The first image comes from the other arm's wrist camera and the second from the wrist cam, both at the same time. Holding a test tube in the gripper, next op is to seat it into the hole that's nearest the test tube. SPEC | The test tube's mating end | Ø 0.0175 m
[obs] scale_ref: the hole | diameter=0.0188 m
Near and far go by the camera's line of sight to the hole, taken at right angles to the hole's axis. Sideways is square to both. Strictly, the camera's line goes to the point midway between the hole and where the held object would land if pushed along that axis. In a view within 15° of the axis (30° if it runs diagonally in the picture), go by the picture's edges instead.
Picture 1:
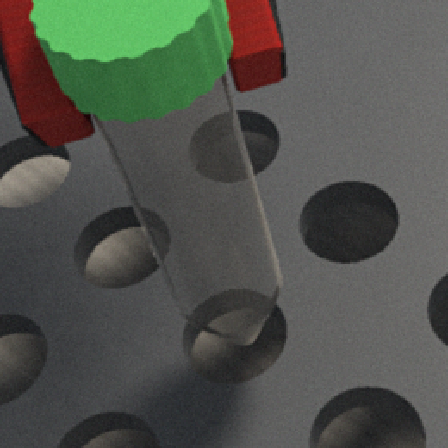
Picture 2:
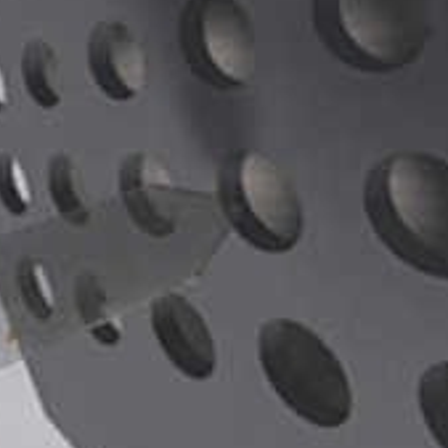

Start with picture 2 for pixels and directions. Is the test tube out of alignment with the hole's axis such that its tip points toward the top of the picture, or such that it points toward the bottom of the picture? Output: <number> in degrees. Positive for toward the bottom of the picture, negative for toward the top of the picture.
0
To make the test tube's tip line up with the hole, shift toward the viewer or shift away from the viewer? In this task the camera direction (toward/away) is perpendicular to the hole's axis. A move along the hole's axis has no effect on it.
Toward
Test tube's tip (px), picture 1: x=244, y=334
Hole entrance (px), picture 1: x=234, y=335
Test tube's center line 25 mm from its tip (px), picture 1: x=216, y=253
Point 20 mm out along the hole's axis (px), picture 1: x=211, y=273
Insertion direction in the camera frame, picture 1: [0.14, 0.62, 0.77]
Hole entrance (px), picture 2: x=257, y=202
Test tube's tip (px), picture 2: x=229, y=208
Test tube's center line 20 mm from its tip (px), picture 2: x=149, y=240
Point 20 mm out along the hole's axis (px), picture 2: x=178, y=234
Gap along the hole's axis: 3.8 mm
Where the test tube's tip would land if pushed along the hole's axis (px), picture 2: x=243, y=202
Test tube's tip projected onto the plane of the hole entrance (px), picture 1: x=248, y=344
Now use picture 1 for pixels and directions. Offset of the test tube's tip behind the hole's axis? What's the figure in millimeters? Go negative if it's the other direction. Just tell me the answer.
-2.8
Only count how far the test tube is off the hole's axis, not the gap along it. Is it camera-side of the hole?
Yes.
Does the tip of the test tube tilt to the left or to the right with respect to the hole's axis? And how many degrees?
0 degrees
